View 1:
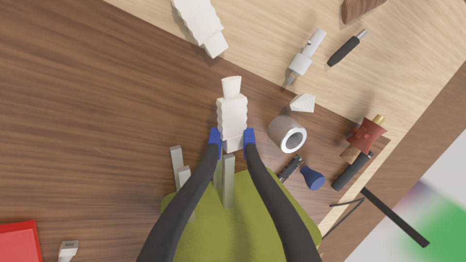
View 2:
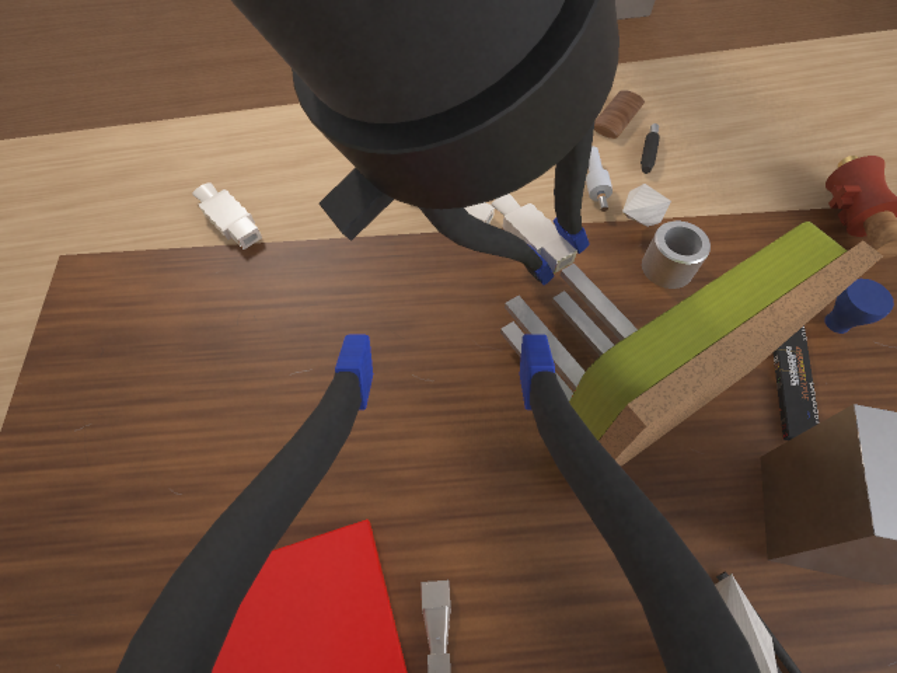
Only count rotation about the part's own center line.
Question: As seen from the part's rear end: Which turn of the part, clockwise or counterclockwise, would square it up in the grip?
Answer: clockwise
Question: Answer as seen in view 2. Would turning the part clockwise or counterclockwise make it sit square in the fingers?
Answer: counterclockwise
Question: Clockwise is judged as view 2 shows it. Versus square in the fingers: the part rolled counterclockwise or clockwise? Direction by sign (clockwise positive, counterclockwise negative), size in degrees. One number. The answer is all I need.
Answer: 29
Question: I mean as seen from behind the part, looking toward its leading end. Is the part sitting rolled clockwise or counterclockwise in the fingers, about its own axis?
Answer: counterclockwise
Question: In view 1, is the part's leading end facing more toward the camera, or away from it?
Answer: away
